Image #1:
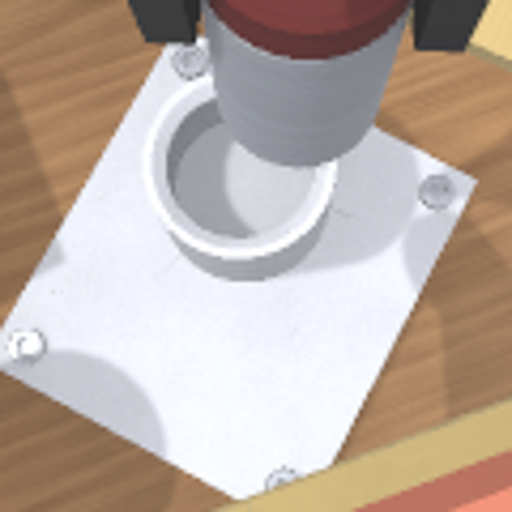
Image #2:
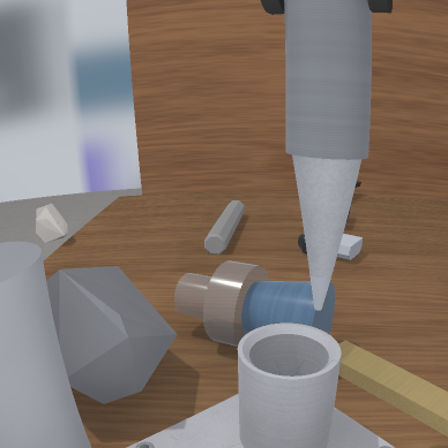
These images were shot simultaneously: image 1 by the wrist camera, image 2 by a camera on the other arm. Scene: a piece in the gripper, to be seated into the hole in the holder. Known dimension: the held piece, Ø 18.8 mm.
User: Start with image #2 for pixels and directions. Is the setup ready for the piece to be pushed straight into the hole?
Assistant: Not yet. Move the piece 7.2 mm to the left and 4.7 mm further from the camera. Then guide it straight in.
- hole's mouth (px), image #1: (239, 162)
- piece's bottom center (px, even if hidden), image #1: (293, 158)
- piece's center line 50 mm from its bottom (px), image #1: (300, 61)
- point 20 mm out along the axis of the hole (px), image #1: (234, 133)
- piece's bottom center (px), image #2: (318, 308)
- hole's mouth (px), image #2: (289, 348)
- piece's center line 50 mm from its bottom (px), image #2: (328, 109)
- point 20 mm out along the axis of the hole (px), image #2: (292, 284)
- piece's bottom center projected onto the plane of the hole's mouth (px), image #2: (314, 359)
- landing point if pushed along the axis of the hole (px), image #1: (292, 179)
